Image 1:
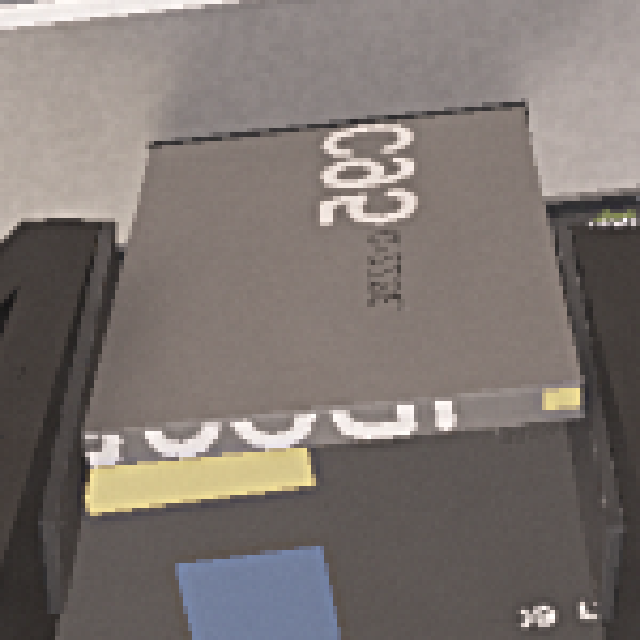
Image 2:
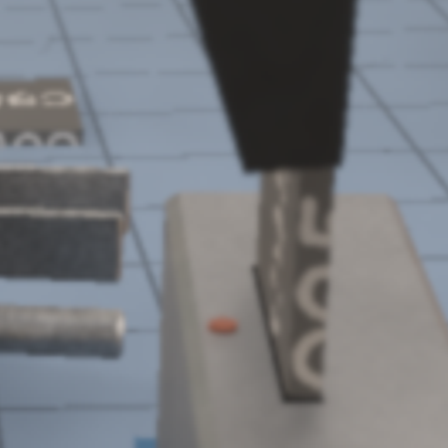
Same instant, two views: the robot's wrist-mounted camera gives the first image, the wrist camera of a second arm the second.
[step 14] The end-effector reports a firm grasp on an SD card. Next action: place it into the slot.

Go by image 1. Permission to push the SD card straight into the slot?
Yes. It's lined up and straight, so slide it straight in.
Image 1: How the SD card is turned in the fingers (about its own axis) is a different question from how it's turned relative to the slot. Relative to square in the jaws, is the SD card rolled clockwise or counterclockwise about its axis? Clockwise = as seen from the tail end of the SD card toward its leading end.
counterclockwise
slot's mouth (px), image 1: [338, 140]
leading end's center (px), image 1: [338, 140]
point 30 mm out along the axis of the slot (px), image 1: [334, 402]
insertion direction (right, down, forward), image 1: [0.01, -0.35, 0.94]
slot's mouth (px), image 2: [285, 329]
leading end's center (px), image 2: [286, 327]
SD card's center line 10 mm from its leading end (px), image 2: [294, 186]
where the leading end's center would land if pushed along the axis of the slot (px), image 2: [286, 329]
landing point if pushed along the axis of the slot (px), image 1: [338, 139]
